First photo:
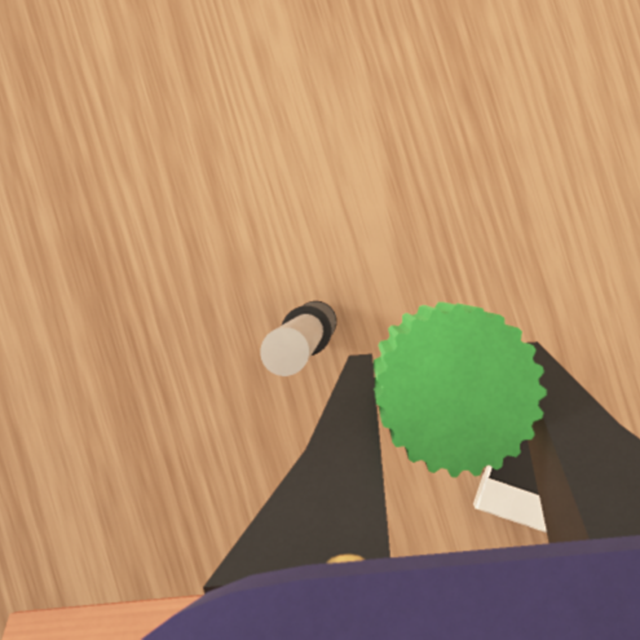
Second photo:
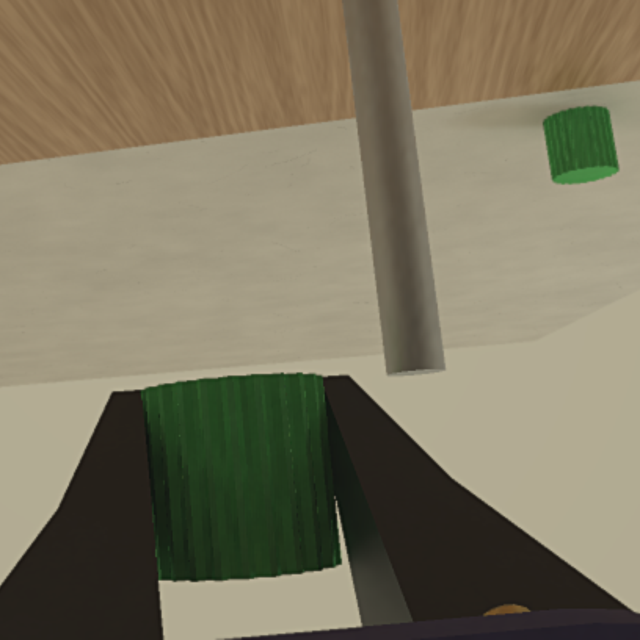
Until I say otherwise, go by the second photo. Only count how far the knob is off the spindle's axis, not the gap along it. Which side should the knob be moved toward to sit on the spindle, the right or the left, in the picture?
right

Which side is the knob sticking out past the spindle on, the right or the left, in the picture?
left

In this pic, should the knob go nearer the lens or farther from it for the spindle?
Farther

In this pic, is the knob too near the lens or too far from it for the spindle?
Too near
